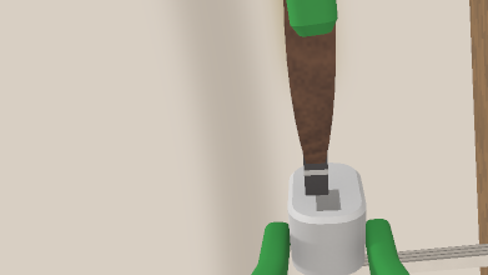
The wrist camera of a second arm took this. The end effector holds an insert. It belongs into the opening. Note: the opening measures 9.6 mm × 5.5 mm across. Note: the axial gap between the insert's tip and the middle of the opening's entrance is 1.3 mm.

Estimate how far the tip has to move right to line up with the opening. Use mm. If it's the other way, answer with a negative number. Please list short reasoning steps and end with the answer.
Tip at (316, 186), opening at (328, 199)
Gap along the axis ≈ 1.3 mm
Pushed straight in, it lands at (316, 191)
Its miss has a component of 10.8 px left
Scale that way ≈ 4.27 px/mm
Offset = 10.8 / 4.27 = 2.5 mm
Answer: 2.5
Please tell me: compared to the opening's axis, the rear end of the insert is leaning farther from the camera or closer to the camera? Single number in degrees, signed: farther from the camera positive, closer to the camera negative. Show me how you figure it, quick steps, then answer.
If it were straight, the insert would be seen about 62° from end-on
It's seen about 62° from end-on
Its rear end leans 62 - 62 = 0°
Answer: 0
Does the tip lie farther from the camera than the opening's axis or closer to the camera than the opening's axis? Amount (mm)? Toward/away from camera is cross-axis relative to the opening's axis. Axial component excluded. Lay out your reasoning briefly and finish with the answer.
Tip at (316, 186), opening at (328, 199)
Gap along the axis ≈ 1.3 mm
Pushed straight in, it lands at (316, 191)
Its miss has a component of 9.1 px farther from the camera
Scale that way ≈ 2.11 px/mm
Offset = 9.1 / 2.11 = 4.3 mm
Answer: farther, 4.3 mm
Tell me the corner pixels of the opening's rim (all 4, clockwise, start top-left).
(315, 190), (338, 189), (341, 210), (316, 211)
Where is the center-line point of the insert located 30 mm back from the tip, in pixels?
(311, 51)
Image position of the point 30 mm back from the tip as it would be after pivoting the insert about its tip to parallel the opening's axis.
(311, 51)
